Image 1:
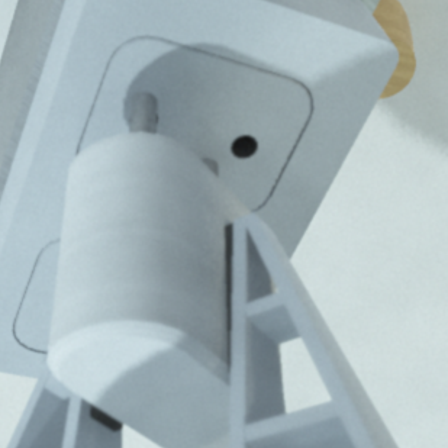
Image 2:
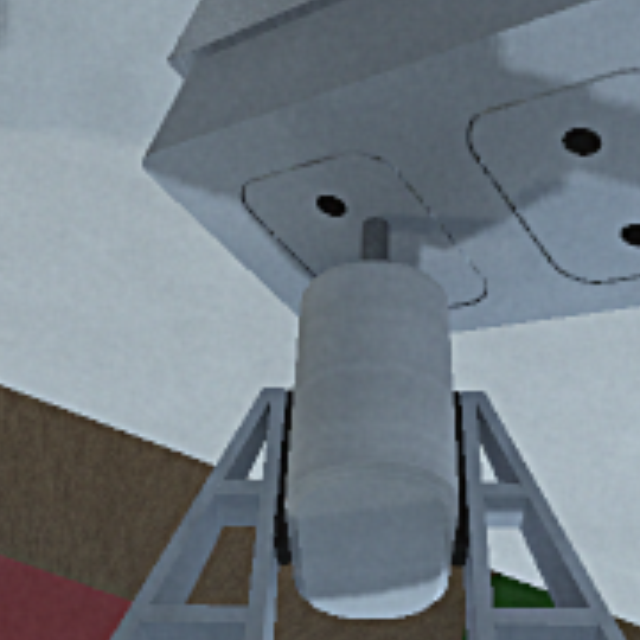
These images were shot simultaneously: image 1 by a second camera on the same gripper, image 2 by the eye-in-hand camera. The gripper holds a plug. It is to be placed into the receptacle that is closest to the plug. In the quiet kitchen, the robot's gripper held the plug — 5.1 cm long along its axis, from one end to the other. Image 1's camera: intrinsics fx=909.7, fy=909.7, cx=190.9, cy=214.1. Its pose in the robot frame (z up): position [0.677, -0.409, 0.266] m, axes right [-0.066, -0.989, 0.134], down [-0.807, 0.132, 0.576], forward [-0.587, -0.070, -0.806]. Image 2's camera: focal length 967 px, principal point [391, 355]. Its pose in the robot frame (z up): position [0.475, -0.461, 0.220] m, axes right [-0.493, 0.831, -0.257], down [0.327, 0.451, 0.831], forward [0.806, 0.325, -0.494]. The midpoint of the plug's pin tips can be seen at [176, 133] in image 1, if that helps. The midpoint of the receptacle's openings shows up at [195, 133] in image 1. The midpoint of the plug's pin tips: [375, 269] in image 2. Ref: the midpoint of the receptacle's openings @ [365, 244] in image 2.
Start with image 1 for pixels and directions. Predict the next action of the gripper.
Tilt the plug's tail end 10 deg right and 14 deg towards the camera, pivoting on its tip. Roll it 34 deg counterclockwise, as seen from its tail end. Move the plug 3 mm right and 2 mm away from the camera. Then slide it straight in.
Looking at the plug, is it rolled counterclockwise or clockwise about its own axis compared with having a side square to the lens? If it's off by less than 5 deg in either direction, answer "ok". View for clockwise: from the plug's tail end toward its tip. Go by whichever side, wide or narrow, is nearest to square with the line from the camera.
Counterclockwise
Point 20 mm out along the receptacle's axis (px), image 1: [212, 197]
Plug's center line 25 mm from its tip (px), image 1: [174, 250]
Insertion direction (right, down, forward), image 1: [-0.13, -0.58, 0.81]
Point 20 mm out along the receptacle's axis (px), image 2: [329, 348]
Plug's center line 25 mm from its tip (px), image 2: [373, 393]
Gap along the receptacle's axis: 2 mm
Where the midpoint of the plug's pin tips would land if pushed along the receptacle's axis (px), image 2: [378, 259]
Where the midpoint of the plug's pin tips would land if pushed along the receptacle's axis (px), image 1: [175, 127]
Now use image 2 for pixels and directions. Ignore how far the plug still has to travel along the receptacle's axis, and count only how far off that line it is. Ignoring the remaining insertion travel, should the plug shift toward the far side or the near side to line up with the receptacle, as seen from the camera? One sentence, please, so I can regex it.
It should shift toward the near side.
